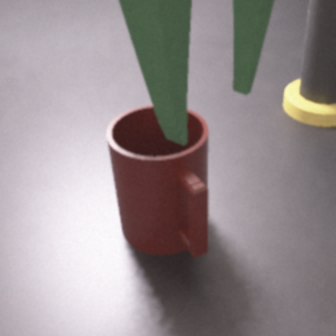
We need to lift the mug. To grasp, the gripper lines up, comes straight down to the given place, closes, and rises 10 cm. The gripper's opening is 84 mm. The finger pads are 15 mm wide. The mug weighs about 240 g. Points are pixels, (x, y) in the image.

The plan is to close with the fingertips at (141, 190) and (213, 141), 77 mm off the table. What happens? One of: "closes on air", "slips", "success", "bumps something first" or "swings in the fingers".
success
